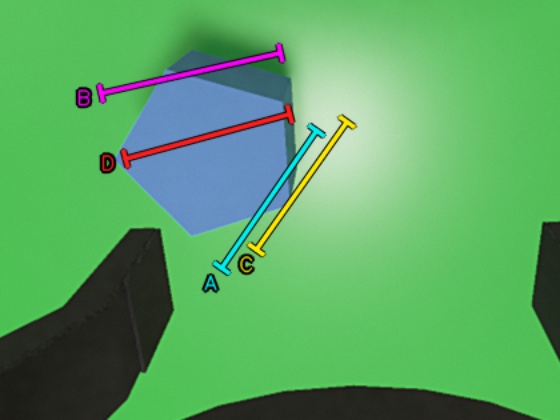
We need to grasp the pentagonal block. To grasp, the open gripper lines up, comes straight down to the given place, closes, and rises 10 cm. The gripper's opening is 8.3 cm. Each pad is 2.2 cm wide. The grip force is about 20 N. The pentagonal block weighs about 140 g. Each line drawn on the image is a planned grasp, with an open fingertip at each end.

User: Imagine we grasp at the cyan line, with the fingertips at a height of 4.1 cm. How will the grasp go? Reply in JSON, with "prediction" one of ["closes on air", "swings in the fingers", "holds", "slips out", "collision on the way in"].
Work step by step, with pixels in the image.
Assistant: Open fingertips: [221, 268] and [316, 130]
Way in: clear.
Between the pads: nothing. They close 0.3 cm short of it.
Answer: {"prediction": "closes on air"}
